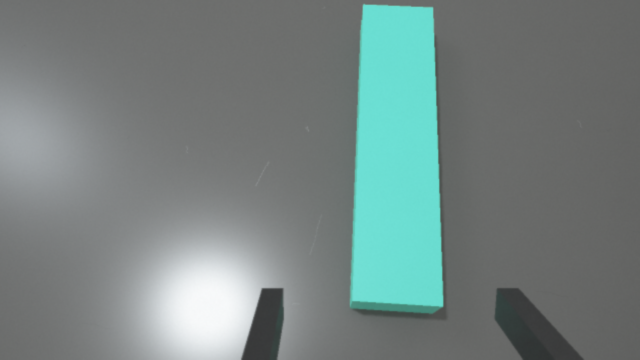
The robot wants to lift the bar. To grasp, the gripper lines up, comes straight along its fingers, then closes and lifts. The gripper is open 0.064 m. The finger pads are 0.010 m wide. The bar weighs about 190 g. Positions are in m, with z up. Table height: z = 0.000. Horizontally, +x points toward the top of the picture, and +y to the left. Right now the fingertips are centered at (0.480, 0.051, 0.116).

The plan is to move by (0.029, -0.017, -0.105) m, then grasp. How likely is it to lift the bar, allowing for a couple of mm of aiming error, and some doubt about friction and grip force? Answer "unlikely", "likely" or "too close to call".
likely

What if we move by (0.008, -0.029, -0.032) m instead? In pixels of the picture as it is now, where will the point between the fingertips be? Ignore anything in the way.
(454, 293)

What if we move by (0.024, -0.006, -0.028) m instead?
(392, 248)

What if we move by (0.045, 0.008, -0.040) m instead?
(351, 206)

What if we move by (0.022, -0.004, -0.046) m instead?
(381, 266)

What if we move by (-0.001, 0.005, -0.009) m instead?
(371, 309)

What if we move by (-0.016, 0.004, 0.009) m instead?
(381, 357)

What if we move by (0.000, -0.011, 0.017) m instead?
(438, 292)

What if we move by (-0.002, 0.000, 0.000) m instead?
(389, 310)
